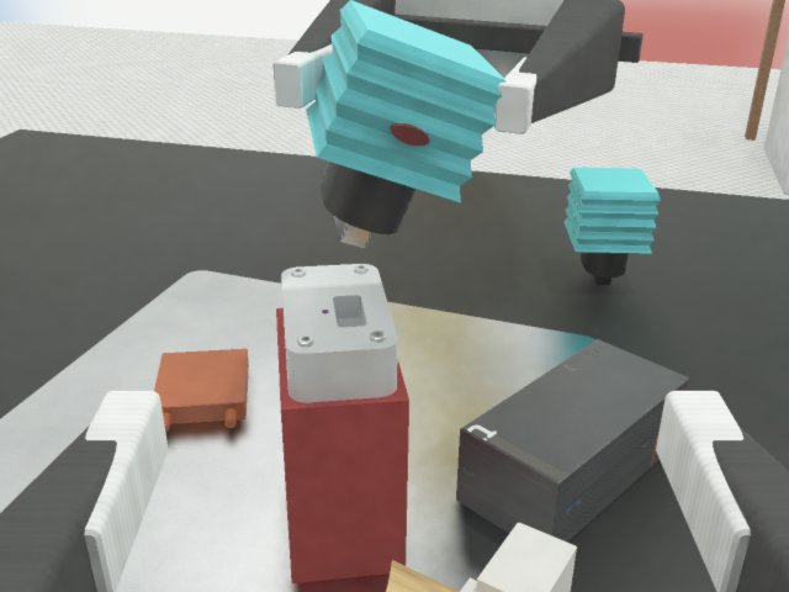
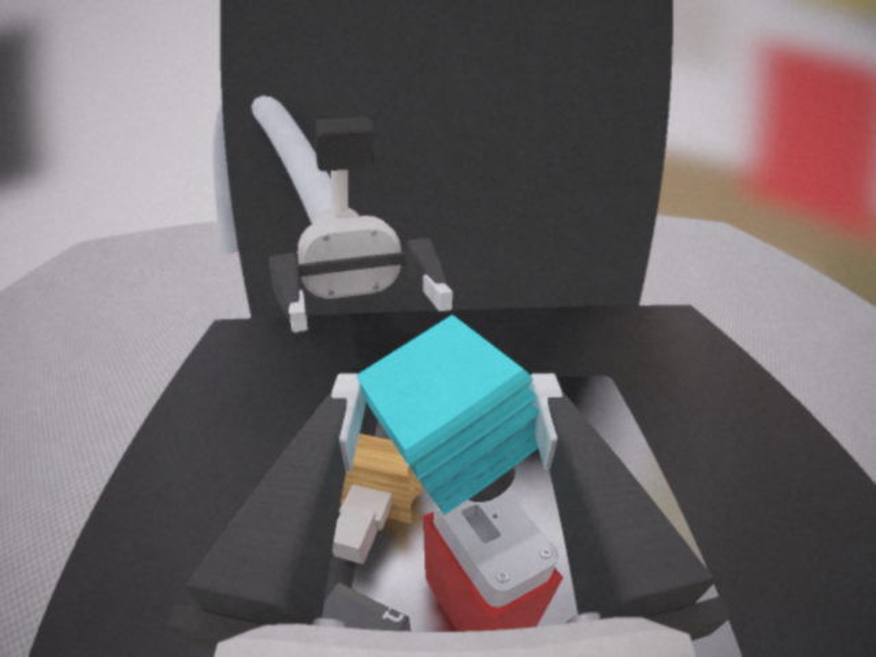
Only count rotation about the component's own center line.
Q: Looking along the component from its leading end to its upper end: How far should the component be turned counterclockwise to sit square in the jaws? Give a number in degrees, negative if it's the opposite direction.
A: 30
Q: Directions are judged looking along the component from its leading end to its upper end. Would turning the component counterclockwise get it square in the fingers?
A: Yes
